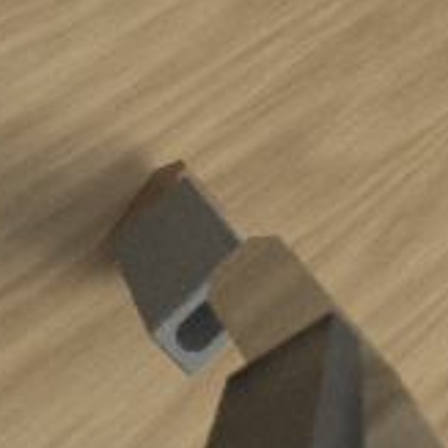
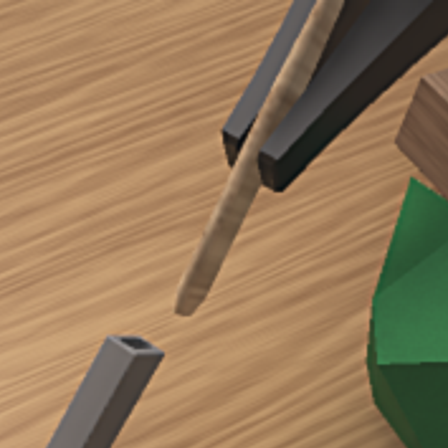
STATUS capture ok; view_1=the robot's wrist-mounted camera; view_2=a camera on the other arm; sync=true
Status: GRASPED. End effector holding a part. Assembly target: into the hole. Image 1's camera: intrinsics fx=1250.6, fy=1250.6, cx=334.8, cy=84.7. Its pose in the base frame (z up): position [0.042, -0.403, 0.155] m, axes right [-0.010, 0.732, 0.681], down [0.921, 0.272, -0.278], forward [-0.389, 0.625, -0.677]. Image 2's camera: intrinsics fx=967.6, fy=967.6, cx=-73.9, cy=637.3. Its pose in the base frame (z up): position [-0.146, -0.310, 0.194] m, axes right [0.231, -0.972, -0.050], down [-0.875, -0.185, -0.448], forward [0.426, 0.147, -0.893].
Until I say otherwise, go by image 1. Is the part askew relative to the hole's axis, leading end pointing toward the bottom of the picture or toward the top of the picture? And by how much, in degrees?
Up, 5 deg
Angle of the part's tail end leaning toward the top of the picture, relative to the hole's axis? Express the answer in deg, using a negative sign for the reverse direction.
-5
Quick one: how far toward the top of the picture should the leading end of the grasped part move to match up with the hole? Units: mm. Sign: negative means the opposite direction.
-10
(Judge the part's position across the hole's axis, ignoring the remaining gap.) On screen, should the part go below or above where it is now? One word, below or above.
below
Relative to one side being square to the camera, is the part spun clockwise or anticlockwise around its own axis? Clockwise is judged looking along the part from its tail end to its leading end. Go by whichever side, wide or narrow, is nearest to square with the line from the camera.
Anticlockwise
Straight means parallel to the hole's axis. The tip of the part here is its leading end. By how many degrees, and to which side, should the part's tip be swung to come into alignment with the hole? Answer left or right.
3 degrees, right
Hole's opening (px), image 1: (217, 313)
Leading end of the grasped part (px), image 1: (236, 258)
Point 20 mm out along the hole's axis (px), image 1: (256, 376)
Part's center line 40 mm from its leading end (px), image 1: (369, 438)
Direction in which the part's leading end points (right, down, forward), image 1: [-0.34, -0.25, 0.91]
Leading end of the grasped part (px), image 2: (181, 314)
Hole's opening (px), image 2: (137, 343)
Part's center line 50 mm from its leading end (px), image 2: (313, 38)
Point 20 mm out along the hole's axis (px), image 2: (187, 254)
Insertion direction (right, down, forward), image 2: [-0.40, 0.74, 0.54]
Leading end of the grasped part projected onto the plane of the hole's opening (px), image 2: (152, 363)
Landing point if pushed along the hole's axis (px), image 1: (216, 231)
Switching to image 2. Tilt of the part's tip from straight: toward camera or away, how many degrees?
Toward, 3°
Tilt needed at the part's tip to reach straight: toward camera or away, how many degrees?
Away, 3°
